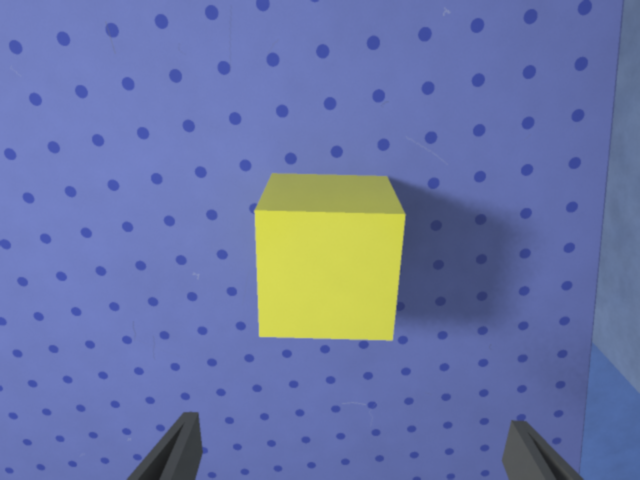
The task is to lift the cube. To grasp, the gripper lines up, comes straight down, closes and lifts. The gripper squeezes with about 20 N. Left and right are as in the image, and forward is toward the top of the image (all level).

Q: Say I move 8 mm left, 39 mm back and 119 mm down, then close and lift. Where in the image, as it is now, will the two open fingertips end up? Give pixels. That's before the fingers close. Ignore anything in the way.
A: [247, 321] and [403, 325]

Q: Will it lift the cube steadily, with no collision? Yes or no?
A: No

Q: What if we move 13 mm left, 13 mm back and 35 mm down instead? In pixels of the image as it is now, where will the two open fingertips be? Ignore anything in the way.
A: [193, 384] and [430, 390]

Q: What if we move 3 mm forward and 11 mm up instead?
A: [188, 457] and [523, 466]

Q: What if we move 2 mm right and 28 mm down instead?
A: [229, 369] and [483, 376]
